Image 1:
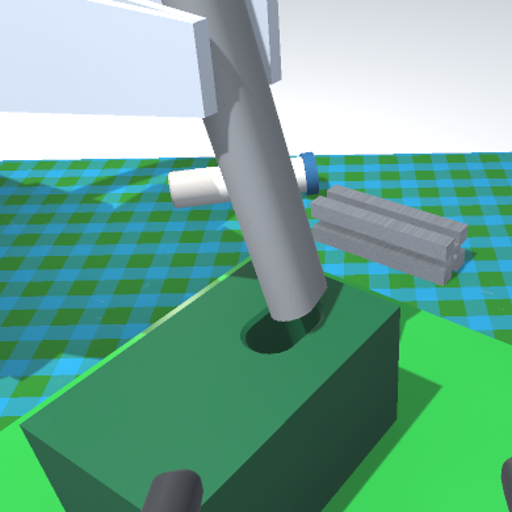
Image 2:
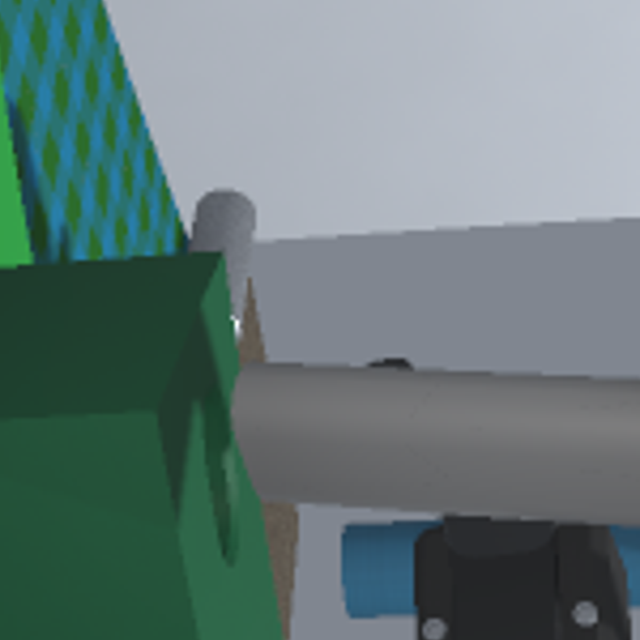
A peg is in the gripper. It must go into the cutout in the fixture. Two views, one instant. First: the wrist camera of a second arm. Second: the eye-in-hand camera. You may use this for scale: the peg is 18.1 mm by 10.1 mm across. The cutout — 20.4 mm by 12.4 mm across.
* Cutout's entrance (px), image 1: (283, 322)
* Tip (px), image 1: (299, 299)
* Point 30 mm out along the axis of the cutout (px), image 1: (269, 208)
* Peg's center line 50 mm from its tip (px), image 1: (228, 76)
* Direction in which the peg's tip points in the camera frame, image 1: [0.22, 0.84, 0.49]
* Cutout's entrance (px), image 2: (222, 475)
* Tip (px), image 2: (258, 432)
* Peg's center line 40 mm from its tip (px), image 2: (605, 452)
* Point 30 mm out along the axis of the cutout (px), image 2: (483, 460)
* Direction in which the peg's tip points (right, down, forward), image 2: [-0.97, -0.04, 0.22]
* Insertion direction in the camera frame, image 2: [-1.00, 0.06, -0.02]
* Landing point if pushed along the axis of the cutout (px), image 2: (219, 434)
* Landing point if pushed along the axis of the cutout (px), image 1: (301, 315)

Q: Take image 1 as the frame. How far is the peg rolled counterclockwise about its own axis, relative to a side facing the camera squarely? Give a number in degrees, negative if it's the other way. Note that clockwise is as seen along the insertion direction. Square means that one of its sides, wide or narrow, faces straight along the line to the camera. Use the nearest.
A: -32

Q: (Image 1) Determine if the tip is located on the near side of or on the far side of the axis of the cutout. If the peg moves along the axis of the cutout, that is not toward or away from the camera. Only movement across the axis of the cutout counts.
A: Far side

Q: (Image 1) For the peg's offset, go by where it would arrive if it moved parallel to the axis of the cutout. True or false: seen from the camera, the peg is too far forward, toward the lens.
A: False

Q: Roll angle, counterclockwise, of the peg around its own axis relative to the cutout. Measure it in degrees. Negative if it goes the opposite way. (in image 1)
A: 16

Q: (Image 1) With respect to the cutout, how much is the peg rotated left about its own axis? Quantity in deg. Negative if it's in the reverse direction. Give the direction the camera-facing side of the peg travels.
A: -16

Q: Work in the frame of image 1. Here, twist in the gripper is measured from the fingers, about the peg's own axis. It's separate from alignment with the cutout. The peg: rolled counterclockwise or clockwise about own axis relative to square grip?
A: Counterclockwise

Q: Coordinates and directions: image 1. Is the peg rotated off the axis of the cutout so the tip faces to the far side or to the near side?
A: Near side

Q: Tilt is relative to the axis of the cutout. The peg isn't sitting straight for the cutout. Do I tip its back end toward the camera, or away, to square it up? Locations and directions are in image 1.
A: Toward

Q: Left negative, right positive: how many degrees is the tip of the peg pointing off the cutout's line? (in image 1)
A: 11°

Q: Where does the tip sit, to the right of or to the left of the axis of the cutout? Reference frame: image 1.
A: Right

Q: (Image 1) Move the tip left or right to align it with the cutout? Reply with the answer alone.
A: Left
